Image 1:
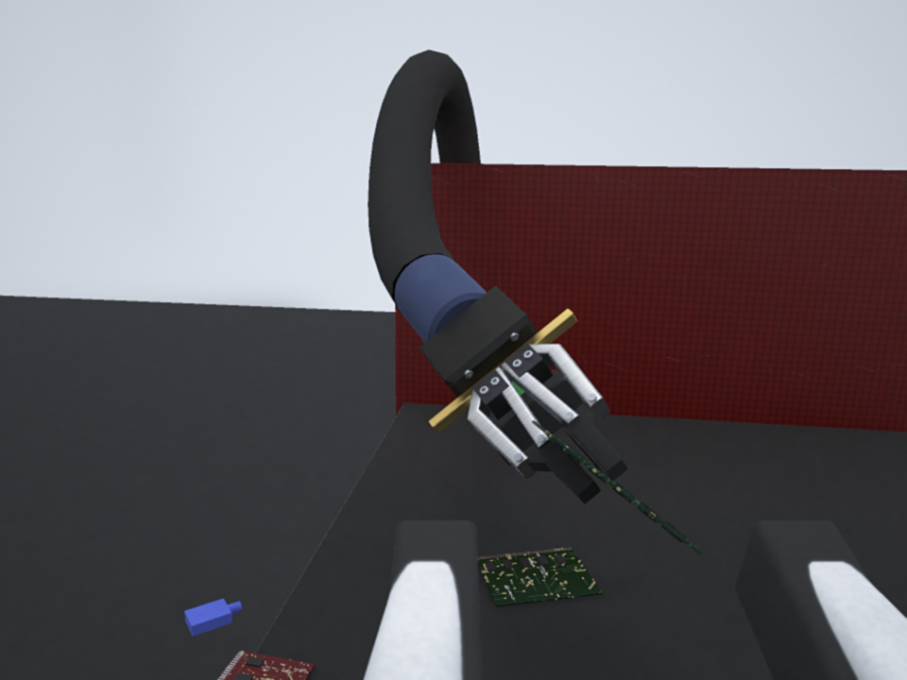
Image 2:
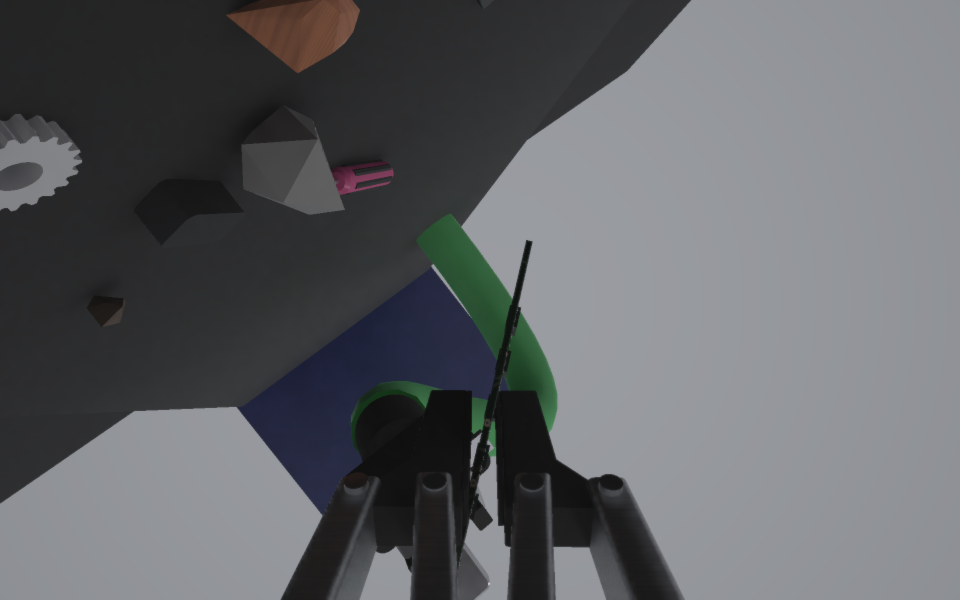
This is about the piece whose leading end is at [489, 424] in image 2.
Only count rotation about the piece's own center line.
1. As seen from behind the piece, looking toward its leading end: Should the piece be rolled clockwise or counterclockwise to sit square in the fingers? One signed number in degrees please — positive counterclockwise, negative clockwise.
+13
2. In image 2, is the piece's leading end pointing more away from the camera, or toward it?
away
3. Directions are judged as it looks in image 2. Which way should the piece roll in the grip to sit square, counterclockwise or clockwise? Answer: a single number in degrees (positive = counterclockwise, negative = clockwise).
+13
